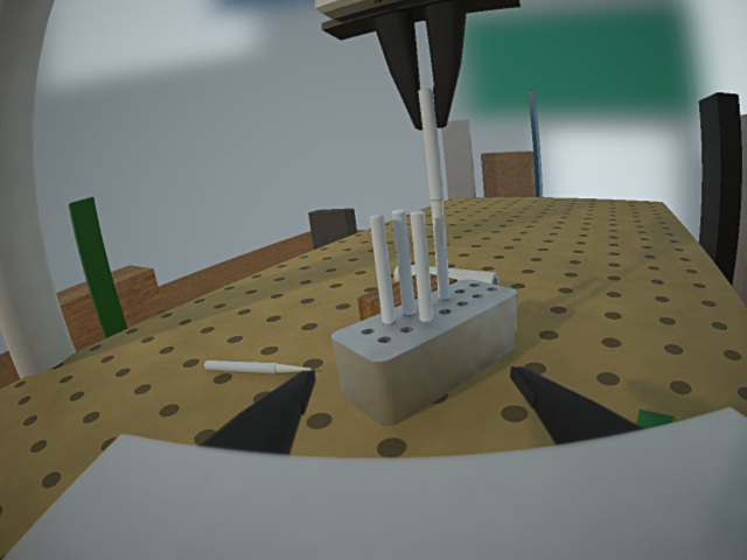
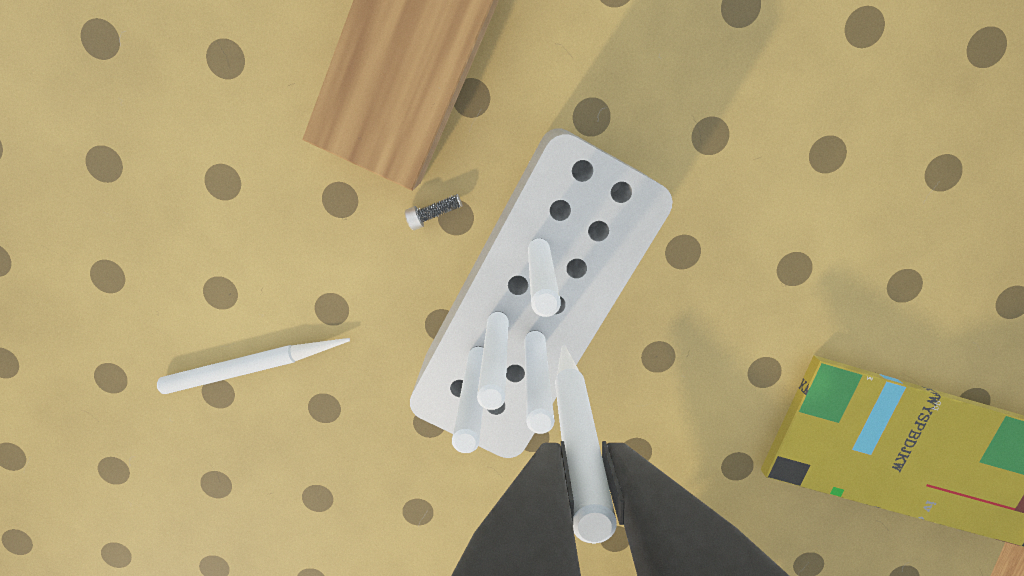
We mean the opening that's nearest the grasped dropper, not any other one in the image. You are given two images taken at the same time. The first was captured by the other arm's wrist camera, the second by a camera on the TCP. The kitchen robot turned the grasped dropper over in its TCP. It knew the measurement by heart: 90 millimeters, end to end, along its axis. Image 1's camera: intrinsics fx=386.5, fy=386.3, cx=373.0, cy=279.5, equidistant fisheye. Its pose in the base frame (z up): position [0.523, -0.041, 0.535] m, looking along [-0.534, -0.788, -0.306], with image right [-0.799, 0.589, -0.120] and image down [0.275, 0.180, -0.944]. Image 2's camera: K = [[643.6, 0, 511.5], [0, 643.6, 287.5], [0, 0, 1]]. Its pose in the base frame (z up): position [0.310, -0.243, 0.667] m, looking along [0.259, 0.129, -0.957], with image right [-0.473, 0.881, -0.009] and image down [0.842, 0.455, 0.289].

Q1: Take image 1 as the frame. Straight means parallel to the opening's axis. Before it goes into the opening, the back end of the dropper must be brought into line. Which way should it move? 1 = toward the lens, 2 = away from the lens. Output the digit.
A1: 1

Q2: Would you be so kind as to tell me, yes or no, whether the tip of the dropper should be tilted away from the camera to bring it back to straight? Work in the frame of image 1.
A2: Yes

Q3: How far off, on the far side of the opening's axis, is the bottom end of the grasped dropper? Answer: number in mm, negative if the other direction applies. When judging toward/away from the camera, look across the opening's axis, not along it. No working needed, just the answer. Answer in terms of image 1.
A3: 0
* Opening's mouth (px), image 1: x=445, y=311
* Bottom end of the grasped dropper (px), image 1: x=441, y=245
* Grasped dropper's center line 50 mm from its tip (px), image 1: x=433, y=158
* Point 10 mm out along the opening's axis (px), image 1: x=444, y=296
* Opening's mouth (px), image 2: x=555, y=304
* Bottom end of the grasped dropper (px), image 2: x=563, y=347
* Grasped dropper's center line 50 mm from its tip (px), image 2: x=576, y=421
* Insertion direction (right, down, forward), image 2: [0.01, -0.29, 0.96]
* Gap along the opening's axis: 42 mm
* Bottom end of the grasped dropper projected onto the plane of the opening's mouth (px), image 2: x=556, y=304
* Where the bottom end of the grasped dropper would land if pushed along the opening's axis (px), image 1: x=445, y=311
